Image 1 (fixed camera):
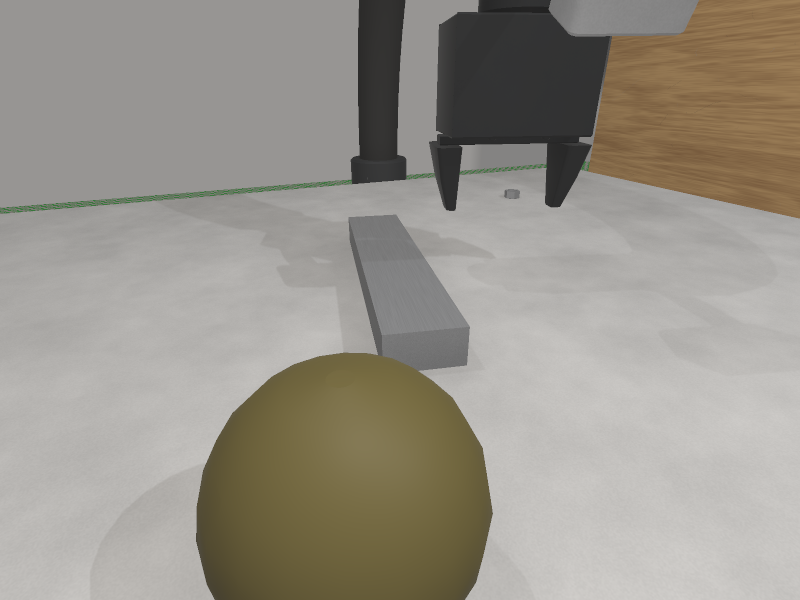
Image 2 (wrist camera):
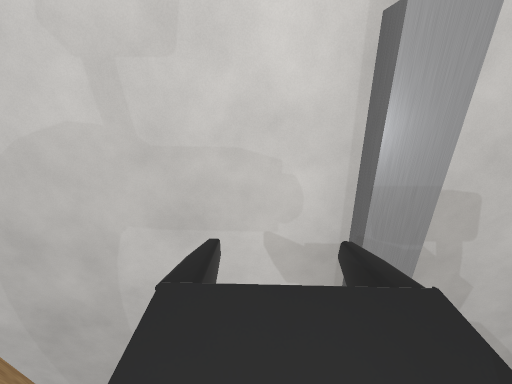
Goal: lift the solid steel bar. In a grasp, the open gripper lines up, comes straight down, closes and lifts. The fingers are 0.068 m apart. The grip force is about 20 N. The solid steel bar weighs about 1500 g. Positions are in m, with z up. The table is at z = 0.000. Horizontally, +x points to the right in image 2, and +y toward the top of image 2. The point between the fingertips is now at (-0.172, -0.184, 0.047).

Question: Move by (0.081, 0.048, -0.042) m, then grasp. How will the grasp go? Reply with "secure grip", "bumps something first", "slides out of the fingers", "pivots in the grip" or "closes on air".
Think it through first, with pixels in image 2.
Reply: Open fingertips: (349, 147) and (454, 149)
Their height above the table: 0.005 m
Way in: clear.
The fingers overlap it by 0.017 m from their tips.
Width at the pads: 0.043 m
Once gripped, the pads press on it head-on.
Weight: about 1500 g
Center of mass: (394, 191), 0.028 m horizontally from the middle of where it's gripped
That's more twist than the pads can resist.
Answer: pivots in the grip

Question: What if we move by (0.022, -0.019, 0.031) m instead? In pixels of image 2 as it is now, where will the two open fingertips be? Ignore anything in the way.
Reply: (258, 322) and (401, 325)

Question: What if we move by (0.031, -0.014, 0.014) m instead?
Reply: (275, 285) and (401, 288)

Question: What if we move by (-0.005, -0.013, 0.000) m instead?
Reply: (214, 264) and (327, 267)

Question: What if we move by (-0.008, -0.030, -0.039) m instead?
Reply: (220, 244) and (305, 246)
